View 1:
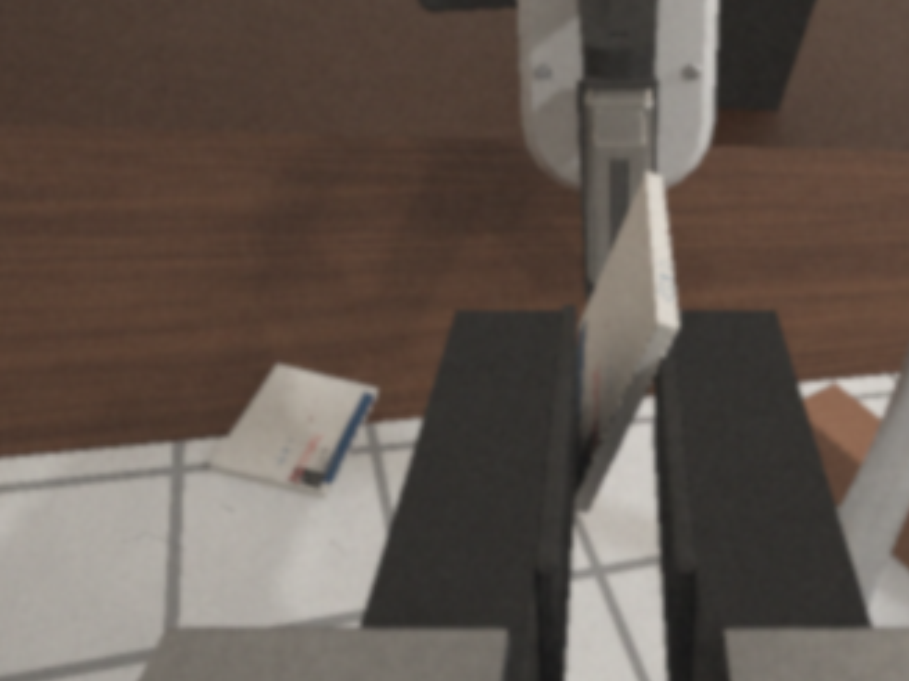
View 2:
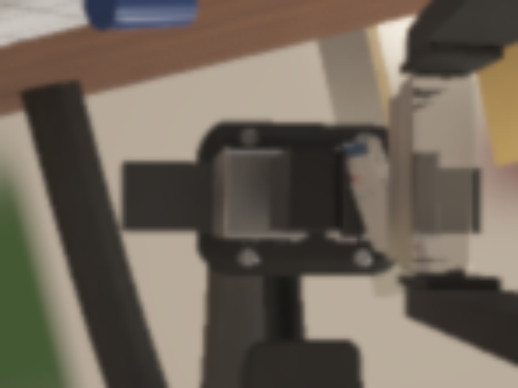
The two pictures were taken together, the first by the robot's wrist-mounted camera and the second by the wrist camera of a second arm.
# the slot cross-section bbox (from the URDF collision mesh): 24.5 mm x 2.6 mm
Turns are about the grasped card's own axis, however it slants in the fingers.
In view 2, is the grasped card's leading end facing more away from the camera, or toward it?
Toward
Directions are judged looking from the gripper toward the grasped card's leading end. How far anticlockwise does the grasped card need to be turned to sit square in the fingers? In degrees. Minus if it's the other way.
21
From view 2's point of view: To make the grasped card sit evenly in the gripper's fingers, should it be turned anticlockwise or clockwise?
Clockwise
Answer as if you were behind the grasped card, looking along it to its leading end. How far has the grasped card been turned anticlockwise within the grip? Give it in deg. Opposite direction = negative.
-21
